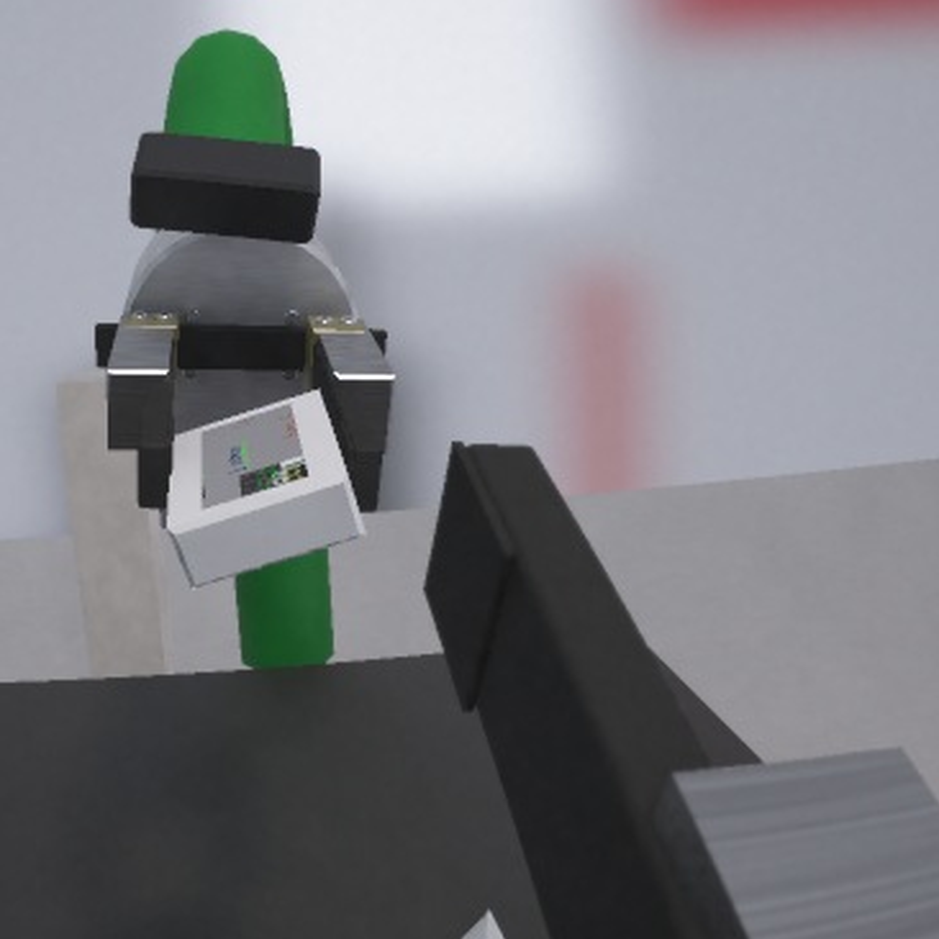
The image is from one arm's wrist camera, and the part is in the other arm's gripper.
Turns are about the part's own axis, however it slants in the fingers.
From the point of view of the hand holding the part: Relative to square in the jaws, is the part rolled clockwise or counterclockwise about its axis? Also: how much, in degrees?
20 degrees clockwise

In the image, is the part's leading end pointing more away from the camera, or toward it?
toward

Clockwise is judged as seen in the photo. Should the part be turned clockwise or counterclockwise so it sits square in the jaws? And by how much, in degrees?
20 degrees clockwise
